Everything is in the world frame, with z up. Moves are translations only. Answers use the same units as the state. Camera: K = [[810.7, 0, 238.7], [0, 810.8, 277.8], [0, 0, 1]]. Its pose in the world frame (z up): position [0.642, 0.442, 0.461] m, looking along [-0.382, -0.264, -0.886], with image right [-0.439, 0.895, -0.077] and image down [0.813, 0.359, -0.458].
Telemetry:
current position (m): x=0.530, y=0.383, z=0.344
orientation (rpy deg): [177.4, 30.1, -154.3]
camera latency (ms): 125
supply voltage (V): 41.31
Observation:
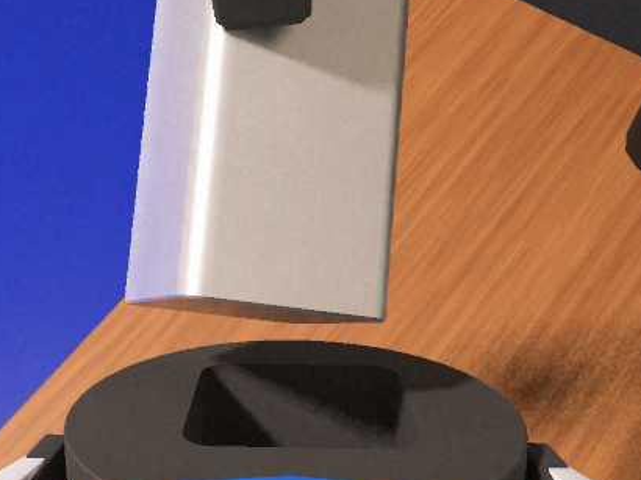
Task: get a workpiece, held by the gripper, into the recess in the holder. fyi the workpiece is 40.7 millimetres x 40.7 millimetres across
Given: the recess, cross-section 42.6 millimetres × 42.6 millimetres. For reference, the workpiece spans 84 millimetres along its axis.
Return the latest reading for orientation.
[177.4, 30.1, -154.3]
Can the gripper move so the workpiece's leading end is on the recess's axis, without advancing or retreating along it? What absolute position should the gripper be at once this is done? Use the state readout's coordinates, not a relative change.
x=0.526, y=0.392, z=0.344
